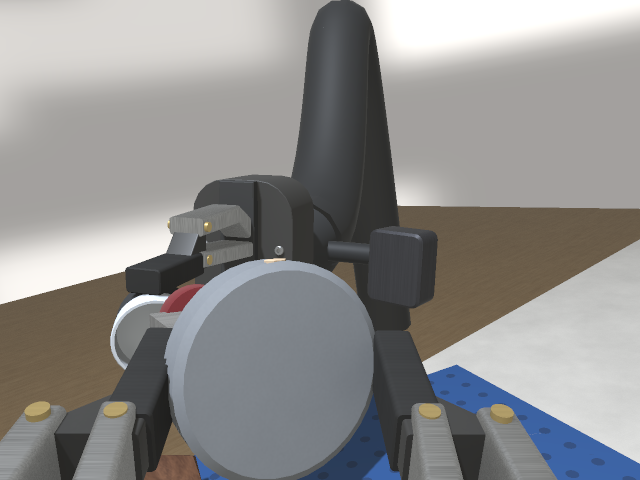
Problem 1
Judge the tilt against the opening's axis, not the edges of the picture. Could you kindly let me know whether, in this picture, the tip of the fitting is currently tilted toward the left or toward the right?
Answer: The tip is tilted toward the left.
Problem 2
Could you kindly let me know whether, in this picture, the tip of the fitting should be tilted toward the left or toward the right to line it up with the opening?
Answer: The tip should be tilted toward the right.
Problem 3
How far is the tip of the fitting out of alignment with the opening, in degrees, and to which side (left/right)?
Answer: 13.0 degrees, left
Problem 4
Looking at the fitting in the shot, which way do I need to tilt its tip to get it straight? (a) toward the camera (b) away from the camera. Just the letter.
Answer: a
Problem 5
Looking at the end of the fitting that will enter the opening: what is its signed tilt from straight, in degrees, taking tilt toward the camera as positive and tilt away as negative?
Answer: -9.6°
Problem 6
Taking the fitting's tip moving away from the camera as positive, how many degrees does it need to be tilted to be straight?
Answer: -9.6°
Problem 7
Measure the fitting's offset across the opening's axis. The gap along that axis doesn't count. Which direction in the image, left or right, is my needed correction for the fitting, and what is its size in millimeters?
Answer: Left, 14 mm
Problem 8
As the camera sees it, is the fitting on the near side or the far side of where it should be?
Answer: the near side
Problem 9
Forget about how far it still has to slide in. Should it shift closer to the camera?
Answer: No
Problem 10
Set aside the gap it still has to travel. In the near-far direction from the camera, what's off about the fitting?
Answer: It's too near the camera.
